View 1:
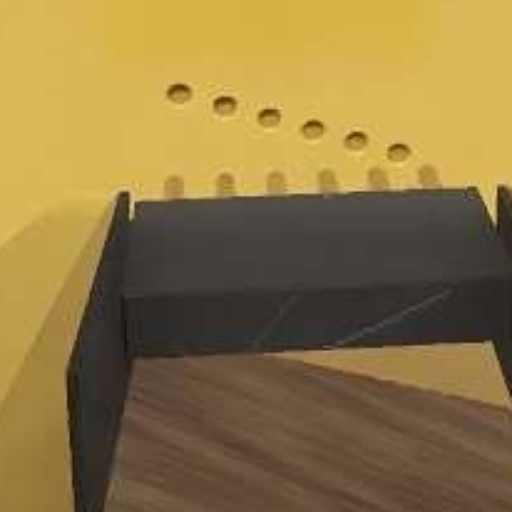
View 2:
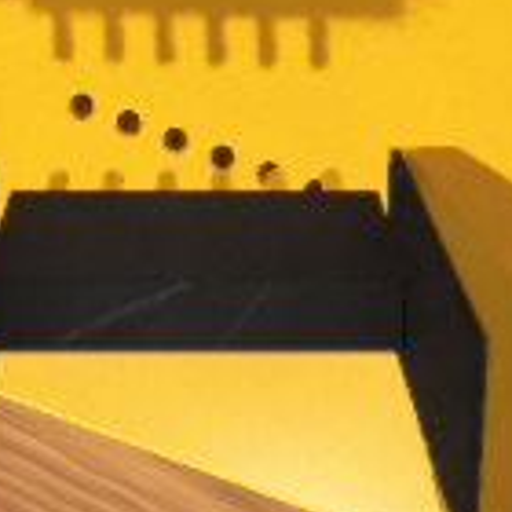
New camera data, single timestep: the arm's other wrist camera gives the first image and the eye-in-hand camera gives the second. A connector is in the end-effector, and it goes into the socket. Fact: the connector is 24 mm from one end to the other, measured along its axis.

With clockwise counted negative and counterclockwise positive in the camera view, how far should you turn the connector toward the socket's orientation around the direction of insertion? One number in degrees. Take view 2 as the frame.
-20.3°
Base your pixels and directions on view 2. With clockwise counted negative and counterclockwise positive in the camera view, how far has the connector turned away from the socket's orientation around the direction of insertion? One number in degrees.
+20.3°
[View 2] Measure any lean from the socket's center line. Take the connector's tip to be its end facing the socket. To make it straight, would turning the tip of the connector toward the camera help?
No
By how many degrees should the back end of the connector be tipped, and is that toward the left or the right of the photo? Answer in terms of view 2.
2.3°, toward the left.
